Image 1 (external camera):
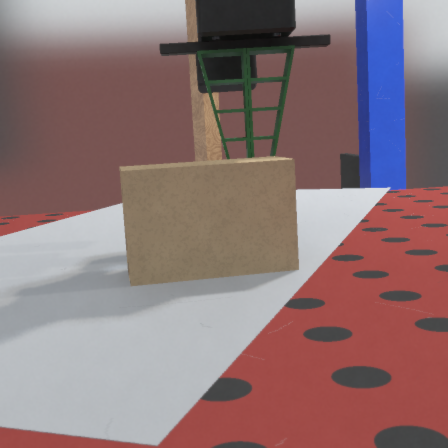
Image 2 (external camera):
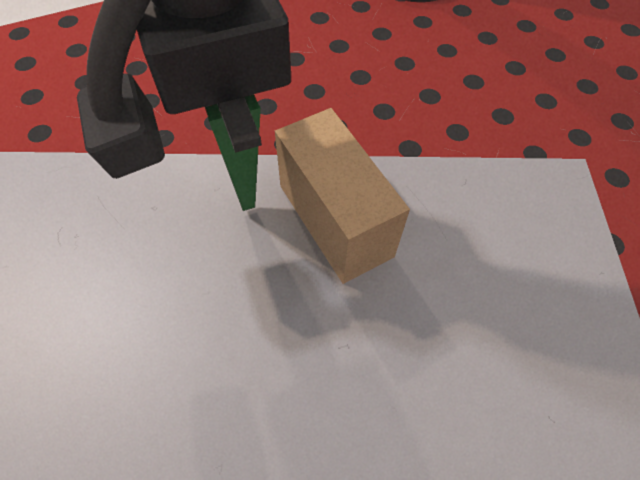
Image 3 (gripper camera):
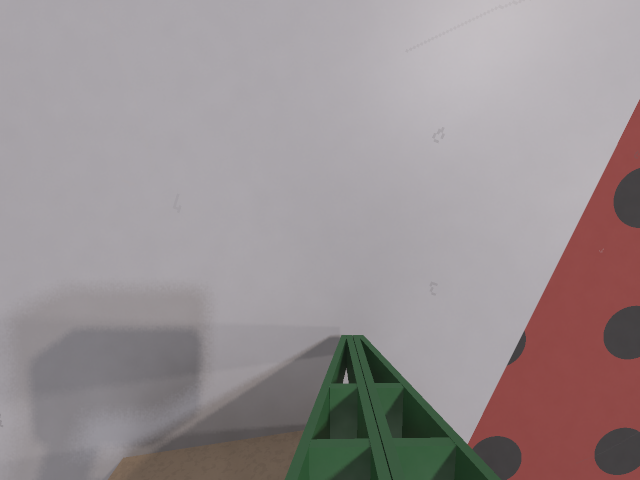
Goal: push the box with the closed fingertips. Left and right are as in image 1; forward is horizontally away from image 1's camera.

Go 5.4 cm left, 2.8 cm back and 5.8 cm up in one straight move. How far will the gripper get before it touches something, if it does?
All the way
